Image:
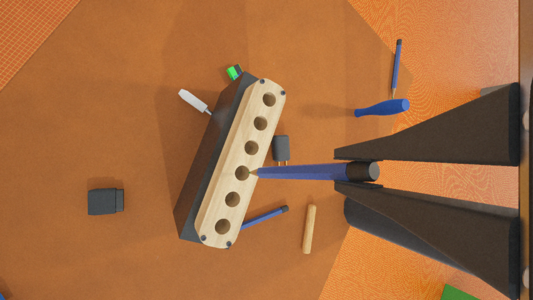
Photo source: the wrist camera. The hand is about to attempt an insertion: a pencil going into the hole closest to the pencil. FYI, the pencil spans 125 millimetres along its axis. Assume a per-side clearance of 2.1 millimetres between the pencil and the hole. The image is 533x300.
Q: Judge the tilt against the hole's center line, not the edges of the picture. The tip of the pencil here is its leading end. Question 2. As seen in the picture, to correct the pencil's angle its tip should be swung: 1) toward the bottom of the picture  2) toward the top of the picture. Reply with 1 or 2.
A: 2
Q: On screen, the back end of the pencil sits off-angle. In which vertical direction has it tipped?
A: Up
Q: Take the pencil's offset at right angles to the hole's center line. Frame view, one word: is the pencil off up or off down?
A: up
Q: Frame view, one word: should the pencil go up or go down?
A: down
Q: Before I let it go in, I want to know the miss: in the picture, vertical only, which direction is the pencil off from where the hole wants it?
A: Up
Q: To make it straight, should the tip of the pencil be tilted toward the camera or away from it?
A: The tip should be tilted 4° away from the camera.
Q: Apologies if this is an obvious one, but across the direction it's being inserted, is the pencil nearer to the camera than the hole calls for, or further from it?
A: further
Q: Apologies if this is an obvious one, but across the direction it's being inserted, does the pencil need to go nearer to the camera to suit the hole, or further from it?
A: nearer
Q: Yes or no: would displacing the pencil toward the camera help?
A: Yes
